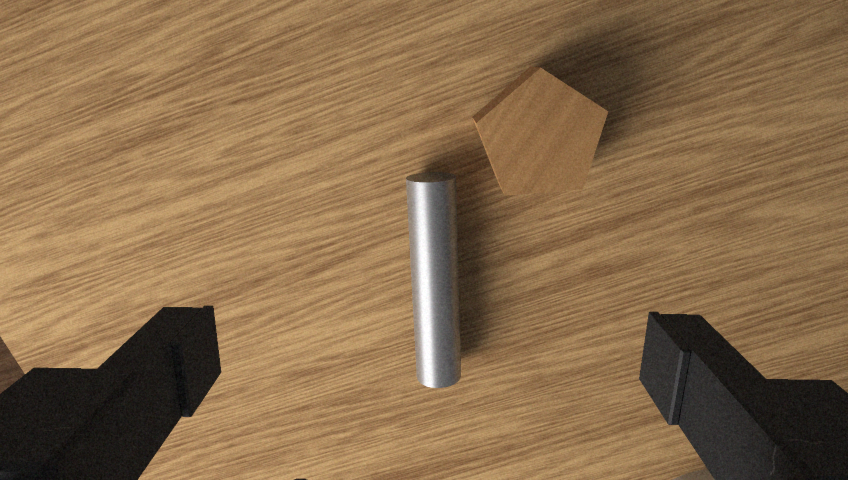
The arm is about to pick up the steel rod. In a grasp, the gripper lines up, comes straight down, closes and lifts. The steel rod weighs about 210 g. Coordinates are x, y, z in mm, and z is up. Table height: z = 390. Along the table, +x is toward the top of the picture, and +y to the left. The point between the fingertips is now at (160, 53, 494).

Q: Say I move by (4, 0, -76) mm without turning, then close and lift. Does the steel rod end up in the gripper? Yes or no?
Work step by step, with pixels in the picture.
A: Open fingertips: (292, 232) and (572, 236)
Their height above the table: 28 mm
Way in: clear.
Between the pads: nothing. They close 8 mm short of it.
Answer: No
